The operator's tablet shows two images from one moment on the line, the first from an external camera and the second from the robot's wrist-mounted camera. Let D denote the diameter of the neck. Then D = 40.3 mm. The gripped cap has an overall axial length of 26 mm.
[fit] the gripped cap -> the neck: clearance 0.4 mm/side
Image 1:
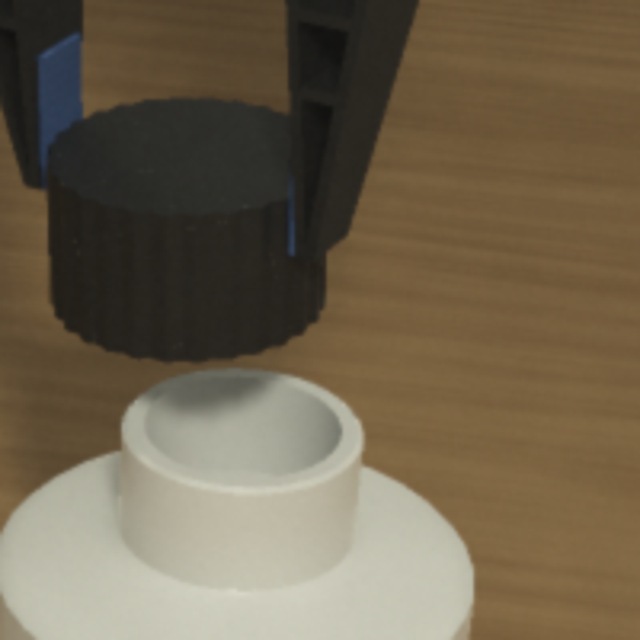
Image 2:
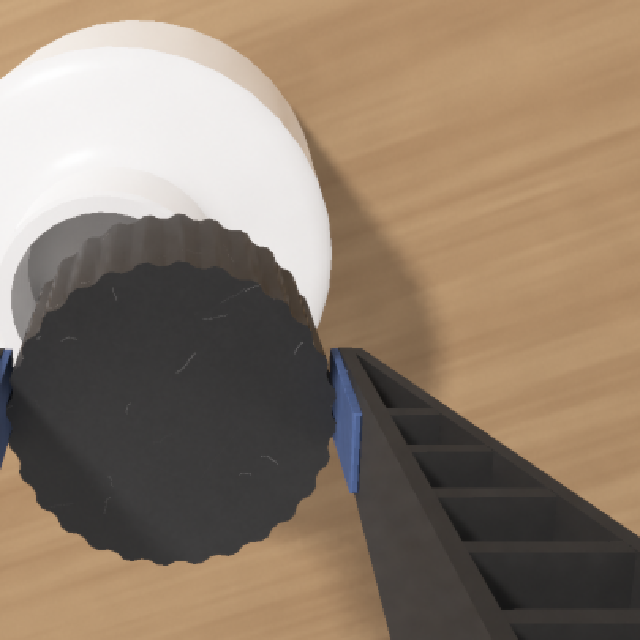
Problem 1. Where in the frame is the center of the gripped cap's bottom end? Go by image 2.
(171, 353)

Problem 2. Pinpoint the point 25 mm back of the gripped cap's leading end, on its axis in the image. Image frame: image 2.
(171, 417)

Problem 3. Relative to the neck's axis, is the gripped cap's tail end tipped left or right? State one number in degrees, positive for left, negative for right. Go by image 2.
-3

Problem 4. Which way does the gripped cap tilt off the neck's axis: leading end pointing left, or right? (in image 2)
left

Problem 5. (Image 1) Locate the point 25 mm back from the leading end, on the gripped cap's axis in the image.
(187, 157)

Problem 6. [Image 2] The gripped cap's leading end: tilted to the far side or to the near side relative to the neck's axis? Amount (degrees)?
far side, 1°

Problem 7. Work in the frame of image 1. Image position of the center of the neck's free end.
(242, 426)

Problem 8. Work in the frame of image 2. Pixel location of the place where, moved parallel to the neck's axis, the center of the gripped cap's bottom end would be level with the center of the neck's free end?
(177, 312)

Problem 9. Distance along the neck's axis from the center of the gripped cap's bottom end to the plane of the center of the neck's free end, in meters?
0.0197 m

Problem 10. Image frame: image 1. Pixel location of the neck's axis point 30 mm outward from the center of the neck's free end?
(252, 264)

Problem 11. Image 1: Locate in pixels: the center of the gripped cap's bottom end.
(188, 297)

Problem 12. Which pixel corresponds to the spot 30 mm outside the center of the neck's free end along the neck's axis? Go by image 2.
(85, 369)

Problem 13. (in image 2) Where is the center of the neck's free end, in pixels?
(105, 304)

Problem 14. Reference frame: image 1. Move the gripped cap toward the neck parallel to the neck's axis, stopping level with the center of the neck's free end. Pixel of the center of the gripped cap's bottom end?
(183, 401)

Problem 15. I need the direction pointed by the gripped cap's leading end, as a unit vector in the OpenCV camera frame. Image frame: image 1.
[0.01, 0.82, 0.57]
